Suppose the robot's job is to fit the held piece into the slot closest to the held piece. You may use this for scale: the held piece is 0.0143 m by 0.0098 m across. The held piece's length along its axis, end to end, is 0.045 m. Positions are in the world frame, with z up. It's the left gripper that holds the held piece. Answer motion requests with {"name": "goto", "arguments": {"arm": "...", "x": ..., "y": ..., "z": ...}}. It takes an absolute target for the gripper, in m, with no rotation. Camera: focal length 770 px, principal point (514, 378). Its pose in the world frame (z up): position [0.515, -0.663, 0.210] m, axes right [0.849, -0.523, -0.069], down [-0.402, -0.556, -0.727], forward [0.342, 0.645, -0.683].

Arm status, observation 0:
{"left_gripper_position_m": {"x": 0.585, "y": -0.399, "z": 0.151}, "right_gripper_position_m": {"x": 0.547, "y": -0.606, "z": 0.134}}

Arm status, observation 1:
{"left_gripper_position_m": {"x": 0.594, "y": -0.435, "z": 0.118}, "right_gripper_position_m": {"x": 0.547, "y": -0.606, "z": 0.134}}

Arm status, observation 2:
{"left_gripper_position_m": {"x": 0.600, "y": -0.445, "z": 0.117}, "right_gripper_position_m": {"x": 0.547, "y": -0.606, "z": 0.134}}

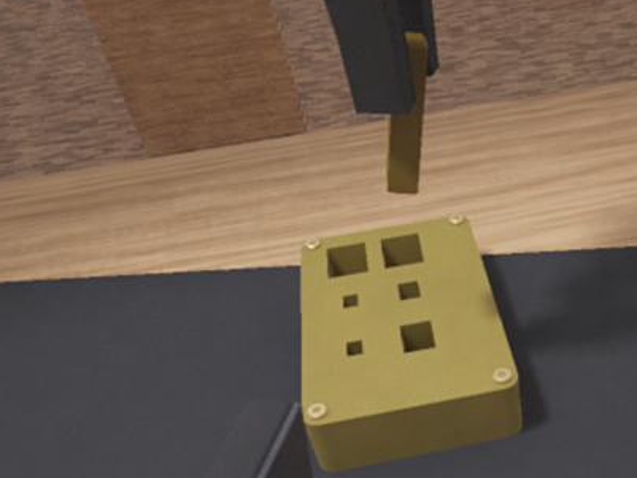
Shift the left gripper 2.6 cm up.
{"name": "goto", "arguments": {"arm": "left", "x": 0.600, "y": -0.445, "z": 0.143}}
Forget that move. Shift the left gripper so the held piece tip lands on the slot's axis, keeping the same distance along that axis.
{"name": "goto", "arguments": {"arm": "left", "x": 0.596, "y": -0.443, "z": 0.117}}
